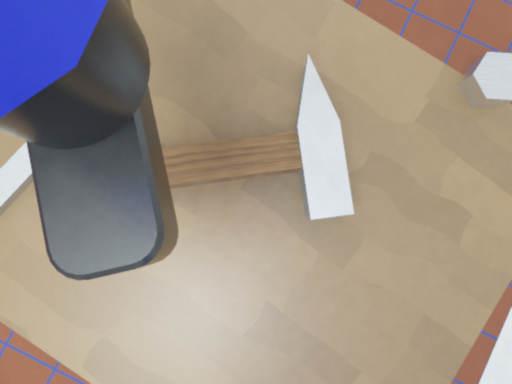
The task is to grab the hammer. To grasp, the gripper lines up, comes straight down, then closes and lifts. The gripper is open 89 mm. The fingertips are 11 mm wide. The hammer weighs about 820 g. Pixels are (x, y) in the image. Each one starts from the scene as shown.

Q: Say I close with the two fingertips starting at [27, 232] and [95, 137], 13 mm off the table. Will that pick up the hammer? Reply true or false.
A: false

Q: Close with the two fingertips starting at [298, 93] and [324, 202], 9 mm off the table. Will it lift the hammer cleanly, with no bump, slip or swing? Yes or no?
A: No

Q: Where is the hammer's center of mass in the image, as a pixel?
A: [308, 154]
